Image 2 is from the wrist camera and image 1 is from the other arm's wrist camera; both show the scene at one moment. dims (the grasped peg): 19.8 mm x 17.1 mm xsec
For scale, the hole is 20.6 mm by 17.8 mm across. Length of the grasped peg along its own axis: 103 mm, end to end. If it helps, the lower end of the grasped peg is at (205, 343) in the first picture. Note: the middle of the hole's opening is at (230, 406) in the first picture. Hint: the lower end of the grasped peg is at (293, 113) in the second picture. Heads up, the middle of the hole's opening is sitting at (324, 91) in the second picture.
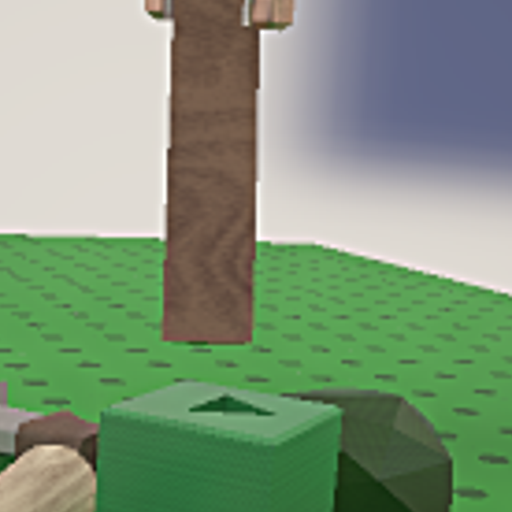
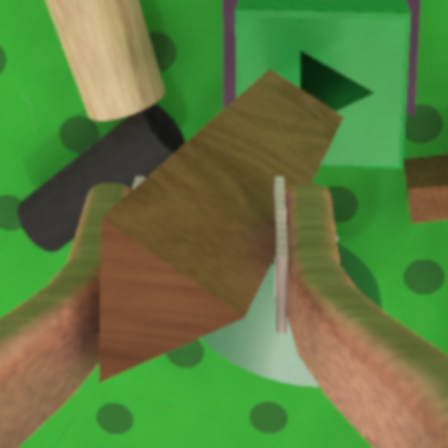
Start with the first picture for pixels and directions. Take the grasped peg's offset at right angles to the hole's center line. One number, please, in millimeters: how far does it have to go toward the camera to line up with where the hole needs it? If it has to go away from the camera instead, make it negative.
+2.8 mm
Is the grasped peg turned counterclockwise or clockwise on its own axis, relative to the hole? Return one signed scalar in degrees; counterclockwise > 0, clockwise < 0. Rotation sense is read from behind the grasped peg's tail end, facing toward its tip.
0
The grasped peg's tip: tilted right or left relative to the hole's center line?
Right
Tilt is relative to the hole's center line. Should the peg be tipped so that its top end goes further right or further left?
right
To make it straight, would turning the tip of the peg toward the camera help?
No
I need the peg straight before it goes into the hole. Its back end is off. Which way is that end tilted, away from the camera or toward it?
Away from the camera.
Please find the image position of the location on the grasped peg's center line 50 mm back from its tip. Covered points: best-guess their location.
(211, 122)
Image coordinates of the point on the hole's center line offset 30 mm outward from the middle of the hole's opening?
(240, 271)
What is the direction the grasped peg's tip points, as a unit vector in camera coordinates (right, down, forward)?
[-0.03, 1.00, -0.06]
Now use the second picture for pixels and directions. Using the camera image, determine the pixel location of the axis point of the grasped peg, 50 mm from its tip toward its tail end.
(246, 176)
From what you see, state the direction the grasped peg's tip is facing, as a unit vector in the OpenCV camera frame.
[0.20, -0.07, 0.98]
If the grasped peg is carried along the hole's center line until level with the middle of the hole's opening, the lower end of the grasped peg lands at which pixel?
(294, 91)
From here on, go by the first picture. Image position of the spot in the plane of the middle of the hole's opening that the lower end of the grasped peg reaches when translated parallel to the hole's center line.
(201, 401)
